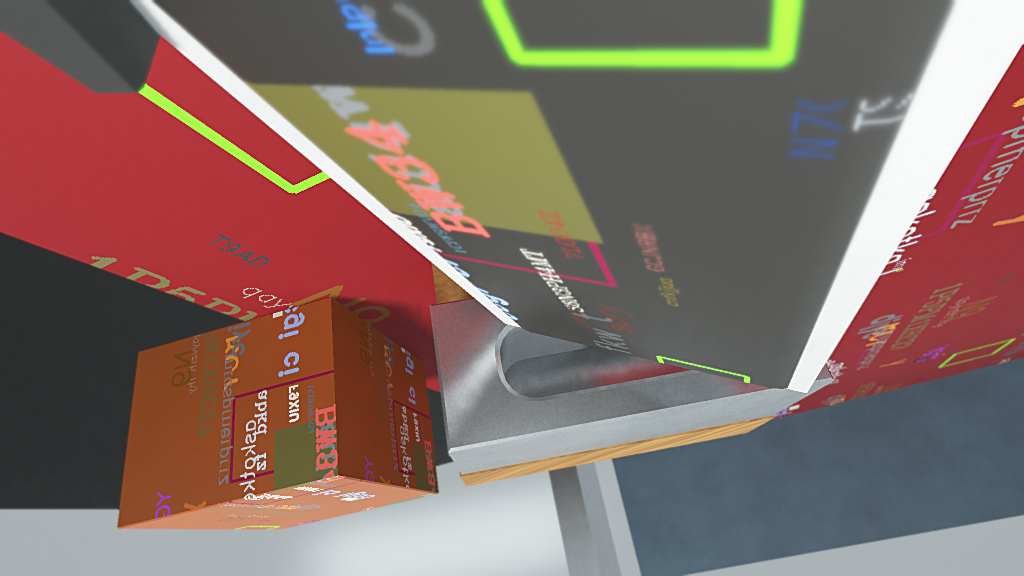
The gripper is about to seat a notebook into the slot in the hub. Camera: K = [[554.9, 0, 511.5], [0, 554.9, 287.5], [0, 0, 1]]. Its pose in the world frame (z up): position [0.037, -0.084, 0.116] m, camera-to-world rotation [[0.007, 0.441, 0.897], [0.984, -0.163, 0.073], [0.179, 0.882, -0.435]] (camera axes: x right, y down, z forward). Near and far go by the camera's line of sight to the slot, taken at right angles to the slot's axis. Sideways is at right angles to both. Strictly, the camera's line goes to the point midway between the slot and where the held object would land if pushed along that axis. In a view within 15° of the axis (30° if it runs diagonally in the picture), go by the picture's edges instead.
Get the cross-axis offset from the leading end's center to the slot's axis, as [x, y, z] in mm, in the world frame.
[0.0, 0.0, -0.2]
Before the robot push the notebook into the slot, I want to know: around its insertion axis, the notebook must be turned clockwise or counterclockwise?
Counterclockwise
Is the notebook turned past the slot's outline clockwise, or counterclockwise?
clockwise
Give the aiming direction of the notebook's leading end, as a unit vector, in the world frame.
[0.94, 0.35, 0.00]
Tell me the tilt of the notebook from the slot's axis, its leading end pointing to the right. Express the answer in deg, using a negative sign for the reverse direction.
14.7
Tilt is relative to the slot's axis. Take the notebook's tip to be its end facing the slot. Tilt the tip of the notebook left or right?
Left
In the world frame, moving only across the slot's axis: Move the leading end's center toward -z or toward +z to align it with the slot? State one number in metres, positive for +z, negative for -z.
0.000
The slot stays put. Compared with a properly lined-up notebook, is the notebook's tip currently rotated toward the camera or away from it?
The tip is rotated 14.0° away from the camera.
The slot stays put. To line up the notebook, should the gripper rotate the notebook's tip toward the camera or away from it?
Rotate the tip 14.0° toward the camera.
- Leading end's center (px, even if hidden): [649, 319]
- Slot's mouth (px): [638, 339]
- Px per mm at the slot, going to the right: 3.4
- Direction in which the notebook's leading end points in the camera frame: [0.35, 0.35, 0.87]
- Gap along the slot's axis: 0.016 m
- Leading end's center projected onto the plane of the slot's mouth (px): [638, 339]
